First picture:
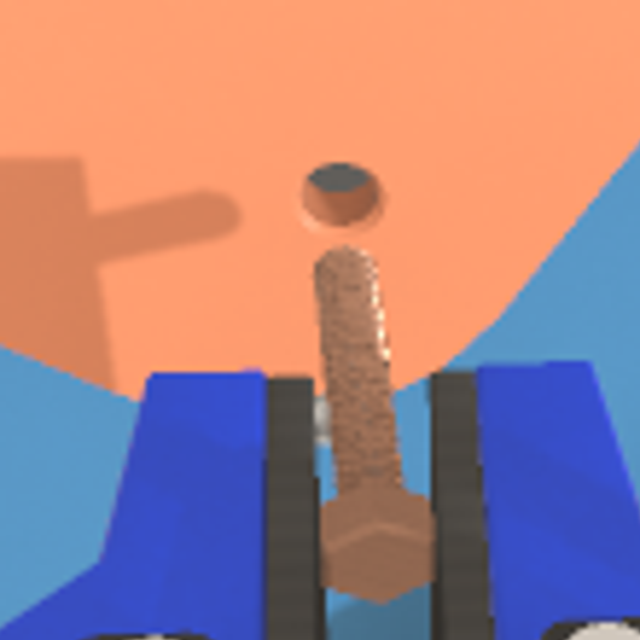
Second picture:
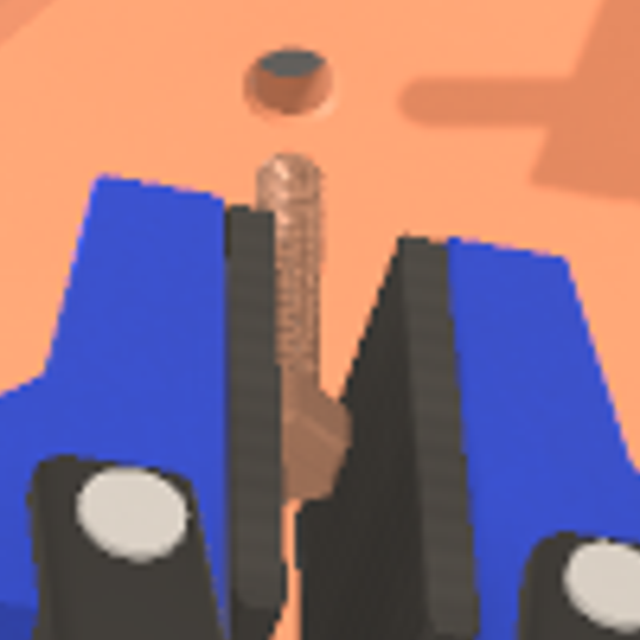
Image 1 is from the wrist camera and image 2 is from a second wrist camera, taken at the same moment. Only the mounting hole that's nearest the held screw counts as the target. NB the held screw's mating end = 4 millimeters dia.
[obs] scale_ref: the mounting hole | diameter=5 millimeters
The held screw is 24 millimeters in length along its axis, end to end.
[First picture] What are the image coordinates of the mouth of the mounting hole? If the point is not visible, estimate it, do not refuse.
(339, 200)
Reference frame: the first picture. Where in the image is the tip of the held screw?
(344, 268)
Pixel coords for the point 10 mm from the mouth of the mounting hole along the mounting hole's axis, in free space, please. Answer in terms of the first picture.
(341, 302)
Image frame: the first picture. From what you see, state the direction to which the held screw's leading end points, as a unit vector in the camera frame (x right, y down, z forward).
[-0.11, -0.80, 0.59]
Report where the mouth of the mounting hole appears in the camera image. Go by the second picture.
(292, 87)
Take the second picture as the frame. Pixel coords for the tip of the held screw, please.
(289, 178)
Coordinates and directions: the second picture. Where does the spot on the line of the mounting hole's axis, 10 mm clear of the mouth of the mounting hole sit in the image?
(297, 199)
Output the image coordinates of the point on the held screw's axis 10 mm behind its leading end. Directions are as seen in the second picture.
(285, 288)
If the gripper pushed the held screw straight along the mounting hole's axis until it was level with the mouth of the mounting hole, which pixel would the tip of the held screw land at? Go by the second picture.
(286, 94)
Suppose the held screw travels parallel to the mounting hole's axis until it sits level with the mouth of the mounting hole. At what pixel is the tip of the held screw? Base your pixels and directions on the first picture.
(342, 192)
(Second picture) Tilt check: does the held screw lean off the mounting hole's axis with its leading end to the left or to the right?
Right
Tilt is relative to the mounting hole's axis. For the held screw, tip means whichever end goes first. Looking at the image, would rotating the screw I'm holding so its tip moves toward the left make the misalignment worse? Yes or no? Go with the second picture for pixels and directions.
No
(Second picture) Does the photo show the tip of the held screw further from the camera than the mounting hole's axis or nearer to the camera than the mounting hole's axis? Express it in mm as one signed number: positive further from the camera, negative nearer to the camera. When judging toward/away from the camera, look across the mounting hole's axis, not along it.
0.5
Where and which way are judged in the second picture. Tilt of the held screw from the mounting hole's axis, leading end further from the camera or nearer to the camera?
Further
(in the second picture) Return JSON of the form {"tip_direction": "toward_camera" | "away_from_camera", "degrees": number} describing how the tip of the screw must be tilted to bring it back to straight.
{"tip_direction": "toward_camera", "degrees": 4}
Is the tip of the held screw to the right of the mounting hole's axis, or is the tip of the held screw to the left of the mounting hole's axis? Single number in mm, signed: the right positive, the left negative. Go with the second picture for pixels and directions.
-0.4
